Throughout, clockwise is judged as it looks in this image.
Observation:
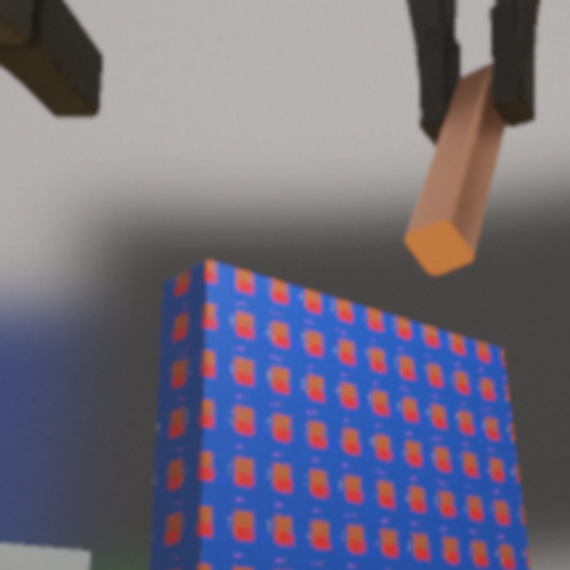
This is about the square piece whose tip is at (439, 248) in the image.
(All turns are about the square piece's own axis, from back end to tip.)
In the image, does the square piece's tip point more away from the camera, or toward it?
toward
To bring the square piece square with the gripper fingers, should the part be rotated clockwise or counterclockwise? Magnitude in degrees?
clockwise, 8.9 degrees
